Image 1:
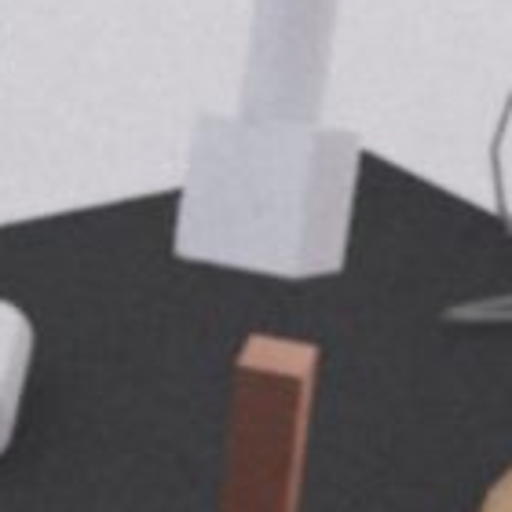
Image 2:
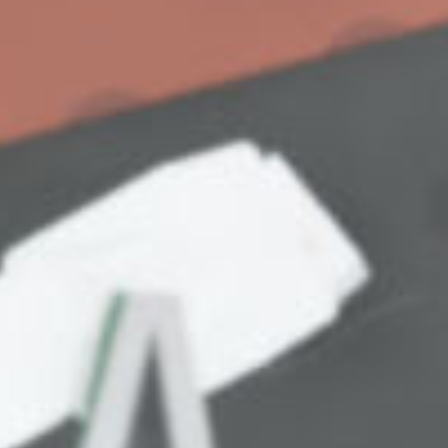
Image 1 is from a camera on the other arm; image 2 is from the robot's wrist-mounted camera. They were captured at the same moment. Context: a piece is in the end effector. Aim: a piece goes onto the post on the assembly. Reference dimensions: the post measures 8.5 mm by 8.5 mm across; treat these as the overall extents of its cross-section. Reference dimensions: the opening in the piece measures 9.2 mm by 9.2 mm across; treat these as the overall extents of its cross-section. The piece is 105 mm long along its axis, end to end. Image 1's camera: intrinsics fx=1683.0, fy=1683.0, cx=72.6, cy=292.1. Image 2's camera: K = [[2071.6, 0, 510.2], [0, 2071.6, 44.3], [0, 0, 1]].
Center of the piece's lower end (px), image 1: [258, 263]
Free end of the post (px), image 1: [277, 355]
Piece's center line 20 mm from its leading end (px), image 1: [281, 106]
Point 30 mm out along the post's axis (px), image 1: [303, 135]
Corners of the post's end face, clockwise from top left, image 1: [252, 335], [316, 347], [303, 377], [237, 363]
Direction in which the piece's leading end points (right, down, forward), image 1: [-0.13, 0.98, 0.15]
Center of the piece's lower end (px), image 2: [214, 269]
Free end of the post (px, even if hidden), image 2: [225, 214]
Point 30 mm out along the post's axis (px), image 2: [188, 181]
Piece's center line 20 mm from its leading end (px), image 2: [127, 309]
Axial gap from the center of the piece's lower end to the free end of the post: 11 mm
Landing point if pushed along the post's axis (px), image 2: [226, 276]
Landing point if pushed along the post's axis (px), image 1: [250, 337]
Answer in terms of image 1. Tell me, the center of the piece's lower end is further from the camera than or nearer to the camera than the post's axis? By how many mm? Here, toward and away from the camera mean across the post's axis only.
4 mm further
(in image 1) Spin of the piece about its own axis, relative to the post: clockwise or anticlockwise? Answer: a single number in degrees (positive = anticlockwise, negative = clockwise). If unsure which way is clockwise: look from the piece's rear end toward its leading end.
-13
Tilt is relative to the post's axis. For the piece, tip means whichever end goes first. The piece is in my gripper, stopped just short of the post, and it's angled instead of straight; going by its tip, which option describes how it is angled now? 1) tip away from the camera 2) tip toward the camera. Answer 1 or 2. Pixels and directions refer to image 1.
2
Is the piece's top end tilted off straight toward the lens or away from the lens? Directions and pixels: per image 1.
Away from the lens, 18 degrees.
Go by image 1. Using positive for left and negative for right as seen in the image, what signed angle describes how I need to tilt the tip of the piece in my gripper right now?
-2°
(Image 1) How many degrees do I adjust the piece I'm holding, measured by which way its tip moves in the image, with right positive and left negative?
2°
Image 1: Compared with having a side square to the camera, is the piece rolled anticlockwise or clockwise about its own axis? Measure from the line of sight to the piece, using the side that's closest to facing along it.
Clockwise
